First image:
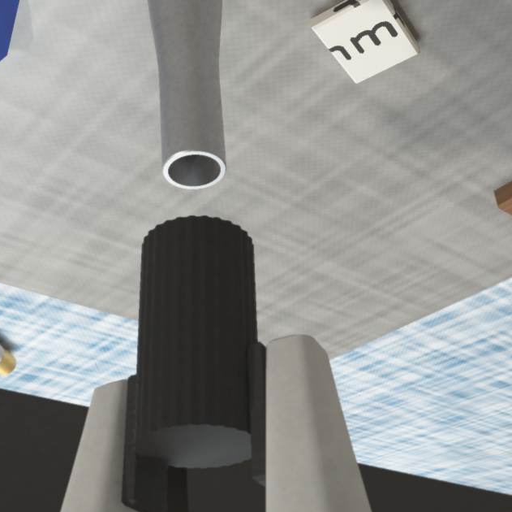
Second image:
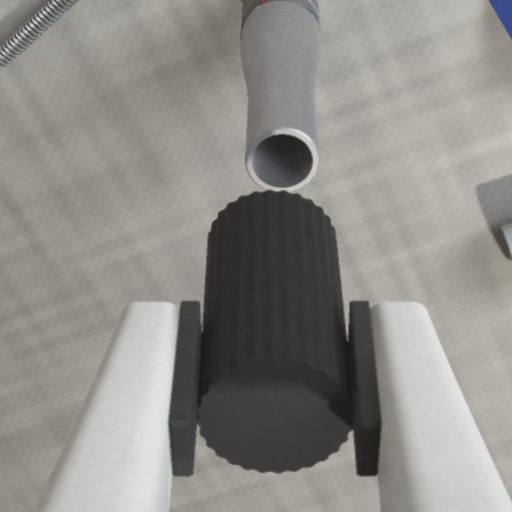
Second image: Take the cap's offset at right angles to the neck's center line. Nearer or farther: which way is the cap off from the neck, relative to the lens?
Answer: Farther

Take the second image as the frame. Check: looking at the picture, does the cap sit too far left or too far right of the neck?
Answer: Too far left

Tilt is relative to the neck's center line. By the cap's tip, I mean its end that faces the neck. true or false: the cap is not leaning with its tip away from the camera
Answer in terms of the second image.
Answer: true
